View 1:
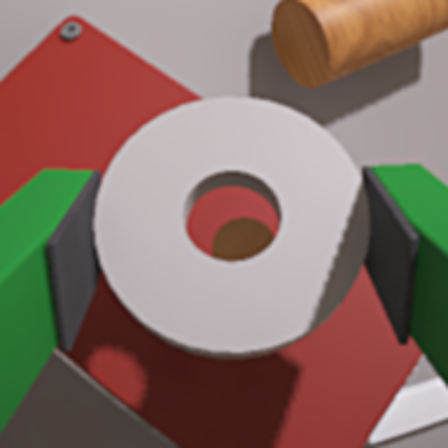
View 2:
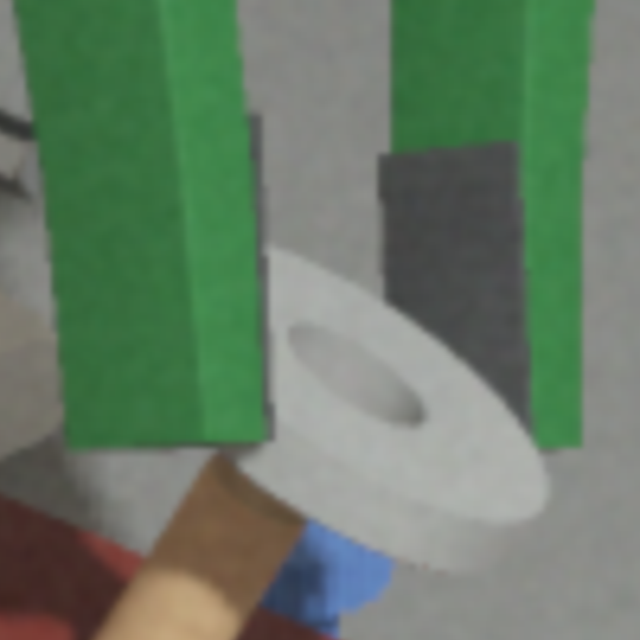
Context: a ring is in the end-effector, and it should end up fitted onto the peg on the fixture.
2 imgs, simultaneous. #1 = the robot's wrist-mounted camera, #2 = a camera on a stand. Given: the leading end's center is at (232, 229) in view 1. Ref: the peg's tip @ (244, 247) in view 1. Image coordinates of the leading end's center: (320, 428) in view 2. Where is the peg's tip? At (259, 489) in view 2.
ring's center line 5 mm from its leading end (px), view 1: (232, 218)
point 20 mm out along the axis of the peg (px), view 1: (245, 208)
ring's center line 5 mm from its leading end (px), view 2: (348, 386)
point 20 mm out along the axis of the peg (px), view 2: (369, 316)
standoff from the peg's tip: 8 mm
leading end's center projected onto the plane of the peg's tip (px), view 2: (277, 494)
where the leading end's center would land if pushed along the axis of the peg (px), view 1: (232, 243)

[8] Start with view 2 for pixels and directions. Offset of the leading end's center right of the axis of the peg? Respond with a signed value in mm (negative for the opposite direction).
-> 2

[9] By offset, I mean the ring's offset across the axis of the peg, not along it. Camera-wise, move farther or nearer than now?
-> Nearer

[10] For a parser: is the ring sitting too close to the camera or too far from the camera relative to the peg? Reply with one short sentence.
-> It is too far from the camera.
